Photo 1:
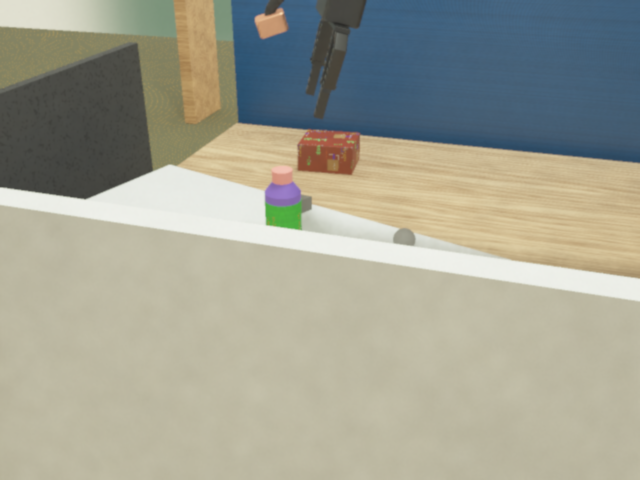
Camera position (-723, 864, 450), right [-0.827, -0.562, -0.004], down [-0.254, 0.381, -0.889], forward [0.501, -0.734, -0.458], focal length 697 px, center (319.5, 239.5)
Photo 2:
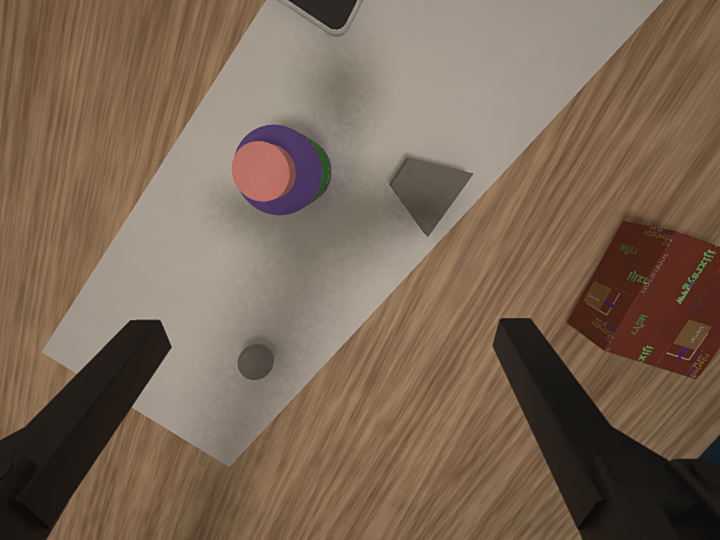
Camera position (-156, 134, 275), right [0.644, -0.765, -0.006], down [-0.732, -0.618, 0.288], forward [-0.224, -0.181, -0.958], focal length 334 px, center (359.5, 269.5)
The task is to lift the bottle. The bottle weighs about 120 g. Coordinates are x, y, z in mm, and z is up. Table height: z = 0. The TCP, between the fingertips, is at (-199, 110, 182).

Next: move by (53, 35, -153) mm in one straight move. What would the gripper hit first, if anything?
The bottle

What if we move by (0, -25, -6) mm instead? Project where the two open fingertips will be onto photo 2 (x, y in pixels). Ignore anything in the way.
(240, 368) and (539, 367)

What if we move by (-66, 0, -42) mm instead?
(144, 389) and (357, 388)

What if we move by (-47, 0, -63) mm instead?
(188, 338) and (382, 337)

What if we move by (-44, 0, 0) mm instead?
(100, 423) and (399, 422)

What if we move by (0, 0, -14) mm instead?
(188, 315) and (480, 314)

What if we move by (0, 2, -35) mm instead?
(210, 290) and (458, 289)

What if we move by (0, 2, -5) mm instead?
(169, 323) and (484, 321)

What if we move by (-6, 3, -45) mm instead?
(210, 292) and (441, 290)
